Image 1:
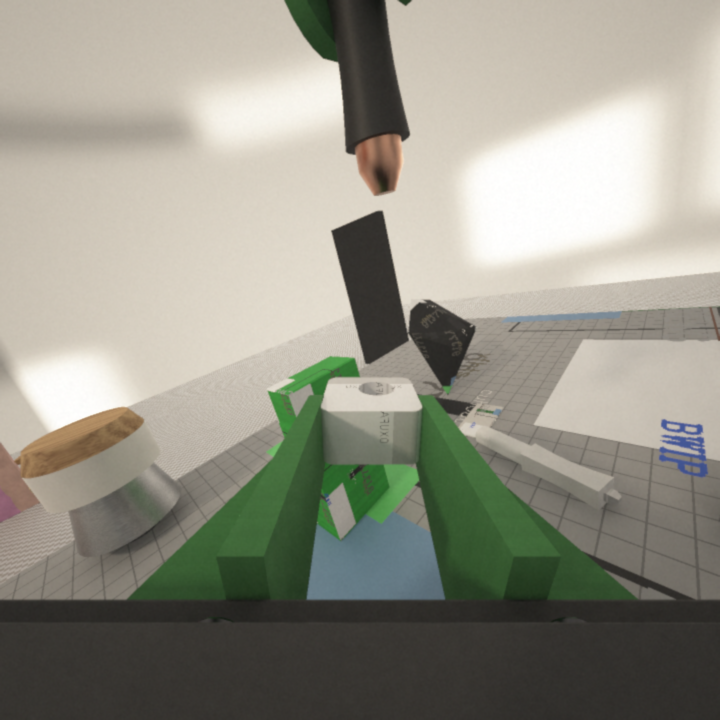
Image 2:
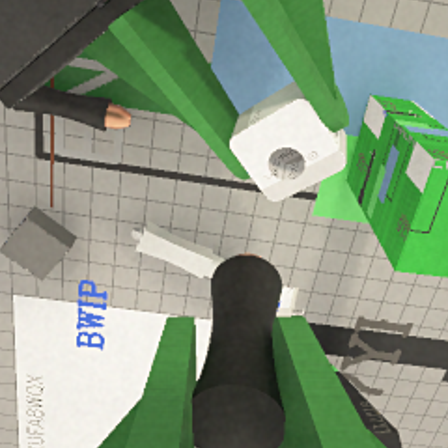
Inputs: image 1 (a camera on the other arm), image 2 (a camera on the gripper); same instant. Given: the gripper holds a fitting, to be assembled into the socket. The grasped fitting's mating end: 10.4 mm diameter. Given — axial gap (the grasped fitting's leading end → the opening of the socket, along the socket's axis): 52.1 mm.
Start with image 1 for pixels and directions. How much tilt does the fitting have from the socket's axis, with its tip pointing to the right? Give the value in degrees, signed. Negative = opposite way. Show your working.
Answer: Tip at [384, 193]
30 mm back along its center line: [359, 22]
If it were straight, that would be at [388, 31]
The difference has a component of 28.2 px to the left
At about 4.95 px/mm, that's 28.2 / 4.95 = 5.7 mm
Its back end leans asin(5.7 / 30) = 11° that way, so its tip points to the right
Answer: +11

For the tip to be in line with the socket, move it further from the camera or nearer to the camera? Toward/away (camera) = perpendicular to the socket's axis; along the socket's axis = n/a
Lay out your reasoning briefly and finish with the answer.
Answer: Image 1: tip at [384, 193], socket at [376, 388]
Image 2: tip at [248, 263], socket at [286, 164]
Let g be the gap along the axis, d the offset away from image 1's camera, and s the offset to the right in image 1
s ≈ 1.3 mm
In image 1 it looks 46.1 mm out along the axis: 0.93 g + 0.37 d = 46.1
In image 2 it looks -4.6 mm across the axis (right is positive): 0.6 d - 0.8 s = -4.6
Solving: g = 51.9 mm, d = -5.9 mm
Answer: Further

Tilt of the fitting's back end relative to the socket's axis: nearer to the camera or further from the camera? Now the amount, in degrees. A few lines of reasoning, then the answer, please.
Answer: If it were straight, the fitting would be seen about 103° from end-on
It's seen about 96° from end-on
Its back end leans 103 - 96 = 7° nearer to the camera, so its tip points further from the camera
Answer: Nearer, 7°

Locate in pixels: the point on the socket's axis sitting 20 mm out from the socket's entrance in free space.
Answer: [377, 323]

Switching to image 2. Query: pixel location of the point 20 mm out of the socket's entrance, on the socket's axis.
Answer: [280, 201]

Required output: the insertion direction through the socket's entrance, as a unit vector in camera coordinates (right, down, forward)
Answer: [0.17, -0.63, 0.75]

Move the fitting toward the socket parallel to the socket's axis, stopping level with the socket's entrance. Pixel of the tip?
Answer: [273, 149]

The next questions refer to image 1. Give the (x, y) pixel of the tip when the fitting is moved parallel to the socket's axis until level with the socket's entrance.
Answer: [380, 396]

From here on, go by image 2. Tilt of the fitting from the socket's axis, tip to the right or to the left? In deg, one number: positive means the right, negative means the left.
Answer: -4

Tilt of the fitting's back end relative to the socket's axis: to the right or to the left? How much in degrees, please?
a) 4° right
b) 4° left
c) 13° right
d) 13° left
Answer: a

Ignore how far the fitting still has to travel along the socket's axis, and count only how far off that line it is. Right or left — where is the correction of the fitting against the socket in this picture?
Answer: Right

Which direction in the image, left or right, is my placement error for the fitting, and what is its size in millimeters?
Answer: Left, 4.7 mm
